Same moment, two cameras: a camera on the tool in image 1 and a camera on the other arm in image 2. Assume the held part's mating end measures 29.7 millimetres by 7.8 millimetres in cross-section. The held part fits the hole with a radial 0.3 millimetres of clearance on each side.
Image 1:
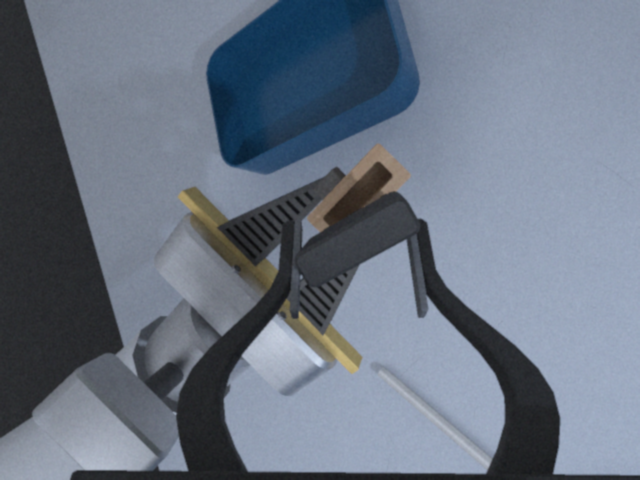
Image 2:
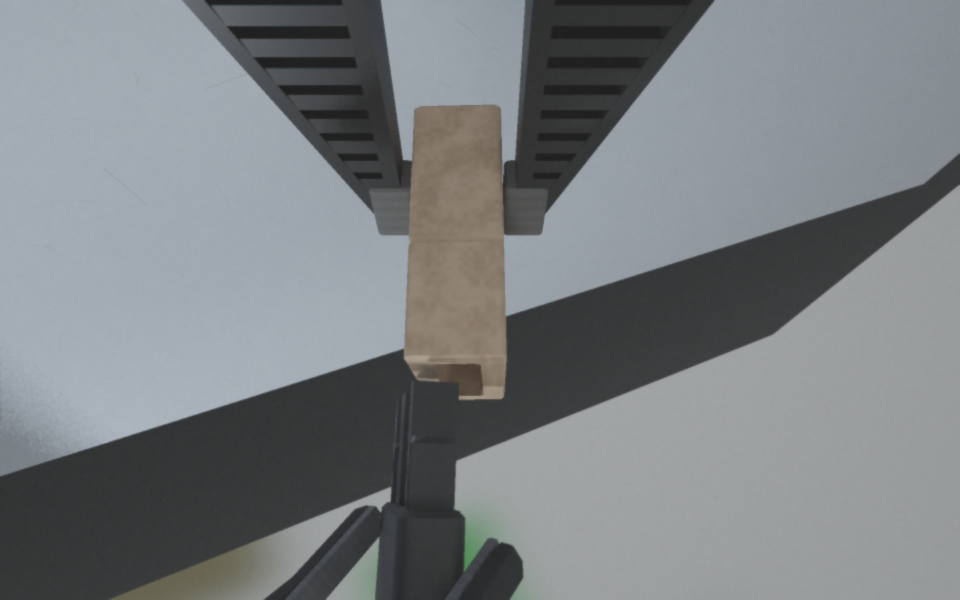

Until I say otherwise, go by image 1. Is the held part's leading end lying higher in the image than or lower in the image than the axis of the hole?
Lower
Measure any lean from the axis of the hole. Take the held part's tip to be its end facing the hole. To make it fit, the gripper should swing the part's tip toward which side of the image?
Right
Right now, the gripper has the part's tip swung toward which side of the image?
Left
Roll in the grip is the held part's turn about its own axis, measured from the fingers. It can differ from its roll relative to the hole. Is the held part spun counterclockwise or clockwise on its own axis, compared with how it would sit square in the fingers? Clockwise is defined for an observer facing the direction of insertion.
Counterclockwise
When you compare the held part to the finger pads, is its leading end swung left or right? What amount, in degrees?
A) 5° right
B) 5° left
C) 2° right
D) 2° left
A
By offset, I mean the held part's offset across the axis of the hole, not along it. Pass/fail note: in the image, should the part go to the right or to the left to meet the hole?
To the left
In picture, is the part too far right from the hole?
Yes
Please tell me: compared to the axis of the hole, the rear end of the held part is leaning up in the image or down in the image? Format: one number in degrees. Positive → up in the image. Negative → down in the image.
+1
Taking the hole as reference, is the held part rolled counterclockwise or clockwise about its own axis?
Clockwise
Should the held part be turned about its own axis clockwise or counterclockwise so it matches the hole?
Counterclockwise
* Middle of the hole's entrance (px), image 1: (356, 197)
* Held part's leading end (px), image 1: (359, 220)
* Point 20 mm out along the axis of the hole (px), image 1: (351, 203)
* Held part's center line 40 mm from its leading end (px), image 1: (355, 241)
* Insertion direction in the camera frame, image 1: [0.18, -0.20, 0.96]
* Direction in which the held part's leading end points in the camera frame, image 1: [0.13, -0.19, 0.97]
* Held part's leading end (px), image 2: (424, 392)
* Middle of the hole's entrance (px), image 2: (461, 382)
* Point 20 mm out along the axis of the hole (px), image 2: (460, 488)
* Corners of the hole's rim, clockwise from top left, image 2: (432, 364), (480, 363), (484, 395), (446, 396)
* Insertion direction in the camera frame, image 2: [-0.01, -0.94, 0.34]
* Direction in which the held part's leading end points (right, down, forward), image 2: [0.02, -0.95, 0.30]
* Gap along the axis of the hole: 3 mm
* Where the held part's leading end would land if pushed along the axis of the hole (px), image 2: (425, 377)
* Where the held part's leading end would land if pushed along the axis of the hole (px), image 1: (360, 219)
